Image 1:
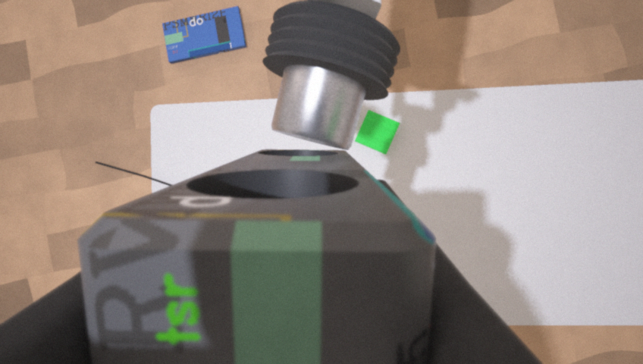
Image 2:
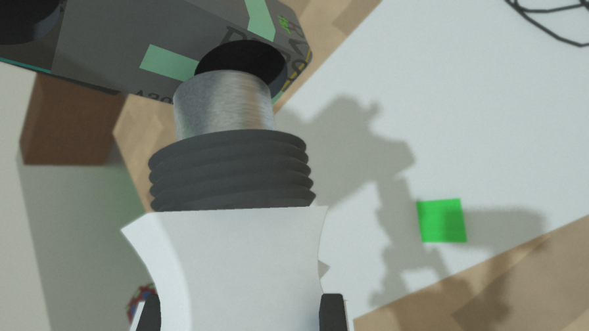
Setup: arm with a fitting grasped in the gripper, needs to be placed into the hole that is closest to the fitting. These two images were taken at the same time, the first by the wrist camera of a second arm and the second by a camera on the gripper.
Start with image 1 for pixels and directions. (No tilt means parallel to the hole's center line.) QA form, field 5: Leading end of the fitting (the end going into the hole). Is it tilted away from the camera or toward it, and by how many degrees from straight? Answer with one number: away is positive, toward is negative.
-5°
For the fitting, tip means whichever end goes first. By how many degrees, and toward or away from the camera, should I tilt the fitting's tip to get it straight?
5 degrees, away from the camera.
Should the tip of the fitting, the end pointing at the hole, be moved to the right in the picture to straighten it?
Yes
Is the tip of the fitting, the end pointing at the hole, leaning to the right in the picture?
No
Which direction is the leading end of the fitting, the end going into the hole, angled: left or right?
left
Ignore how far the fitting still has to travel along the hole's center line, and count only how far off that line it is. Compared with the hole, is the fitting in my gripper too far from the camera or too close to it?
It's too close to the camera.
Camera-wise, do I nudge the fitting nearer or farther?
farther
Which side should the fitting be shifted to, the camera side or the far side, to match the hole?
The far side, 5.8 mm.
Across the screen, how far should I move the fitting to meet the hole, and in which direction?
4.6 mm to the left
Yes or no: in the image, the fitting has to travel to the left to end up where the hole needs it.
Yes
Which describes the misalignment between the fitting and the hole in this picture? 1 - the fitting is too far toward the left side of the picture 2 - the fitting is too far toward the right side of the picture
2
